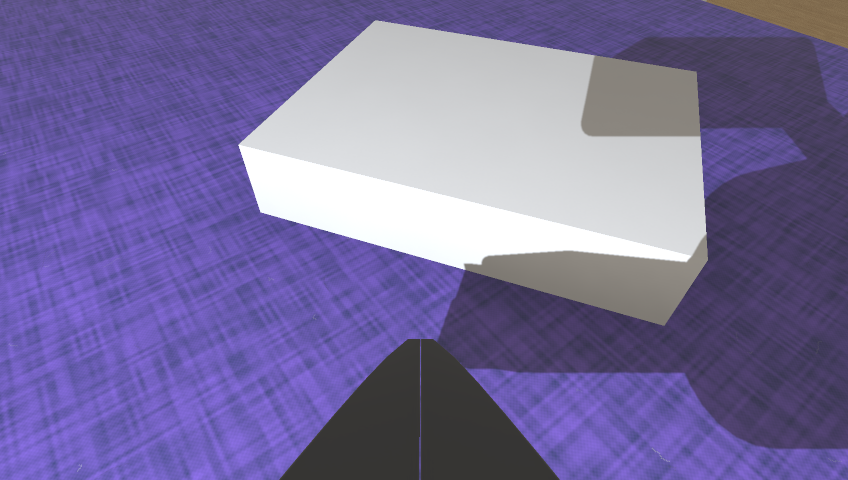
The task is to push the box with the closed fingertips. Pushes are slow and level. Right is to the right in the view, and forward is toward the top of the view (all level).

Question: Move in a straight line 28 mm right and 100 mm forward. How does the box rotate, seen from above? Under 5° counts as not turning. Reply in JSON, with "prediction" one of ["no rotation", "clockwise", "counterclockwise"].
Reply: {"prediction": "no rotation"}

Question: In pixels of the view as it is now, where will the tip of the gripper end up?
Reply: (484, 157)

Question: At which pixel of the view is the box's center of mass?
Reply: (487, 139)

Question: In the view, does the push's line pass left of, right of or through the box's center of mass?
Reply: Through it

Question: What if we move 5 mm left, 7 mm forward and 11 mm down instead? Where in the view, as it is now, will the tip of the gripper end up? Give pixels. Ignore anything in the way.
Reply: (404, 357)

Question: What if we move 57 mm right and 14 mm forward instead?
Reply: (599, 320)

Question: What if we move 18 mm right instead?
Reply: (481, 358)
